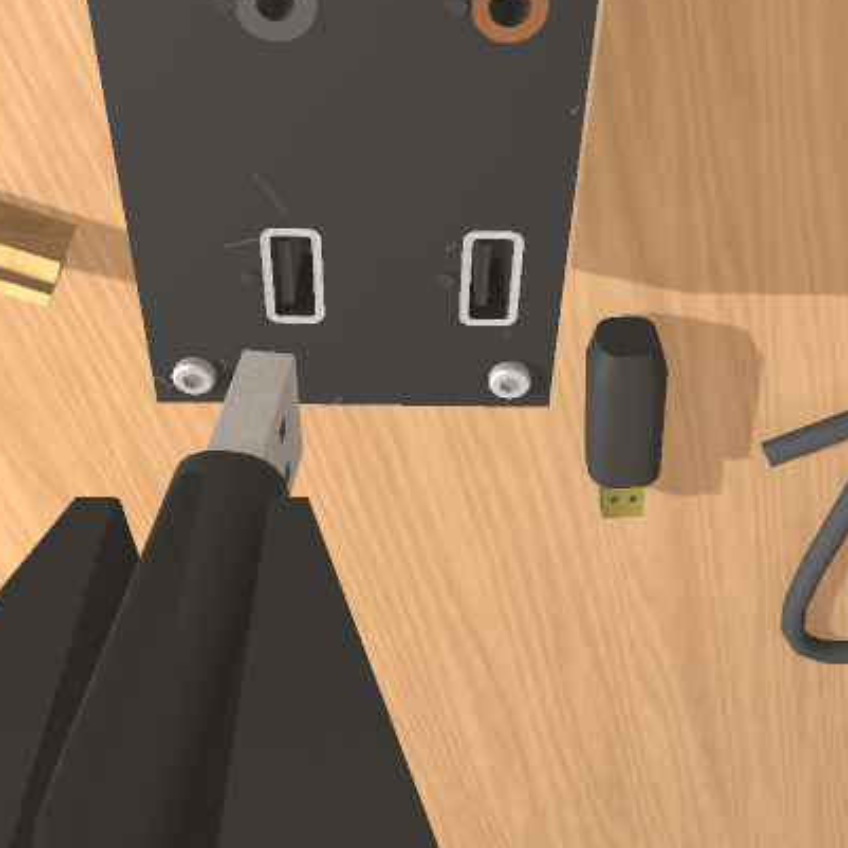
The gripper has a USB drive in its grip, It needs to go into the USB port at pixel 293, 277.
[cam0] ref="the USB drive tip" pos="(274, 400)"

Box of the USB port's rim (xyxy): [269, 235, 315, 316]
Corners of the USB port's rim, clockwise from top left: (269, 235), (311, 236), (315, 316), (275, 316)
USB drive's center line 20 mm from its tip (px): (209, 600)
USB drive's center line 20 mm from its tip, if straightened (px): (243, 604)
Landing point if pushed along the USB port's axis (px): (307, 190)
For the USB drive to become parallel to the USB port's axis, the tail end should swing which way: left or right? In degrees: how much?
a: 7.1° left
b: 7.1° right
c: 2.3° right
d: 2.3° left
b
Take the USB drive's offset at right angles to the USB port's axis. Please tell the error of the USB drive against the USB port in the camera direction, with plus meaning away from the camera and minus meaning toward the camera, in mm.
-12.9 mm
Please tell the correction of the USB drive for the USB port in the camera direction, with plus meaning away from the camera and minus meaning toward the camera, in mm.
+12.9 mm
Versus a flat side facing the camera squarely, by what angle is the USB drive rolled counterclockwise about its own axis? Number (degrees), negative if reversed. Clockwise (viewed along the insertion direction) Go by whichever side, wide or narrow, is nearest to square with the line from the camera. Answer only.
17.1
